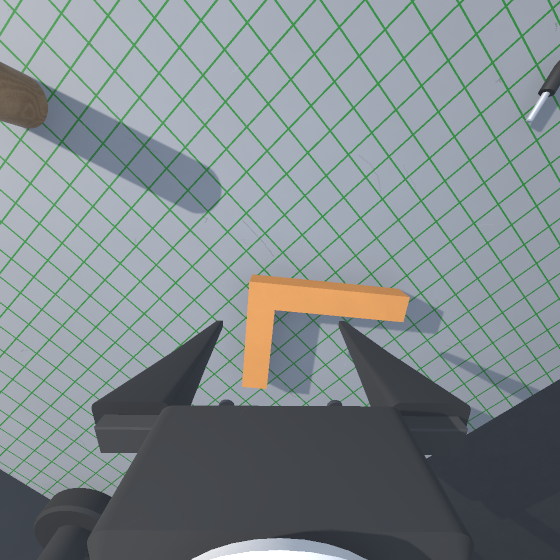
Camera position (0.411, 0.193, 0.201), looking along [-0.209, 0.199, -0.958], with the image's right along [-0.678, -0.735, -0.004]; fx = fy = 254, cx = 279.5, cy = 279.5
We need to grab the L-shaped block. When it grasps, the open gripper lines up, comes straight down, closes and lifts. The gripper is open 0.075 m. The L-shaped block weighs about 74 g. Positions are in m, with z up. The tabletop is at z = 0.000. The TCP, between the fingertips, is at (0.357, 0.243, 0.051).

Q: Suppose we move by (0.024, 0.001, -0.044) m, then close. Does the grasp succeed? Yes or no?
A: No
